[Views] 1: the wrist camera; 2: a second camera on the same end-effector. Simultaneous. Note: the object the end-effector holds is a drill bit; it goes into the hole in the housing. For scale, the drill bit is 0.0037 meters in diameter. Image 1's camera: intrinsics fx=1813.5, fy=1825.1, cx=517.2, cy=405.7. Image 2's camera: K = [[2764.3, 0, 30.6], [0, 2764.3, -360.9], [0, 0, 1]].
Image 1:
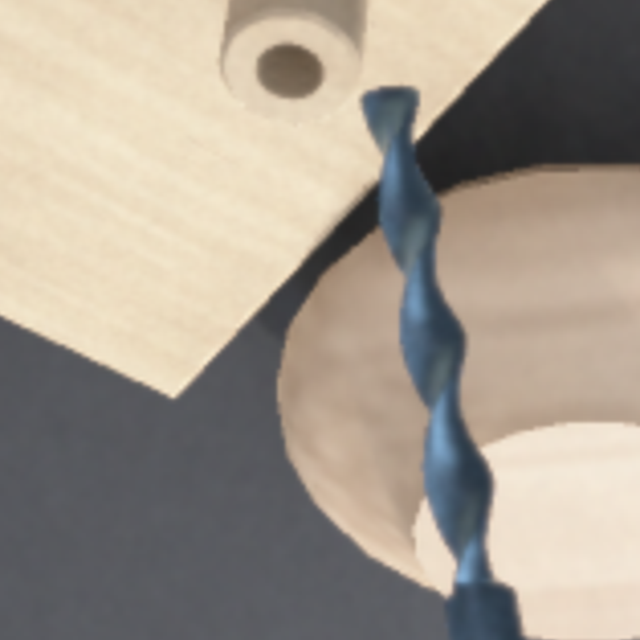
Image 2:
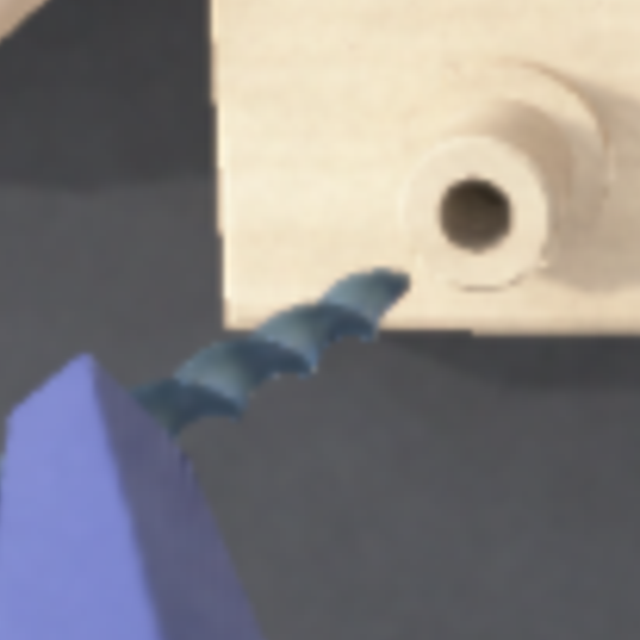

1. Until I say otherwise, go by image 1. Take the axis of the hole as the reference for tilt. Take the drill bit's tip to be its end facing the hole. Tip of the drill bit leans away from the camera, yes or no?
No
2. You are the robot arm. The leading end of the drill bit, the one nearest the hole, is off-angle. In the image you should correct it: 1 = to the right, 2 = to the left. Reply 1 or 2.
1
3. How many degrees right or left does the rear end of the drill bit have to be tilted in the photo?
11° left.
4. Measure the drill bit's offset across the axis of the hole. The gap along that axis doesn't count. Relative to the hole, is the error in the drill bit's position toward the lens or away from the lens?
Toward the lens
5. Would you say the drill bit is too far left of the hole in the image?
No
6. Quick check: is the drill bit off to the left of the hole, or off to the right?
It's off to the right.
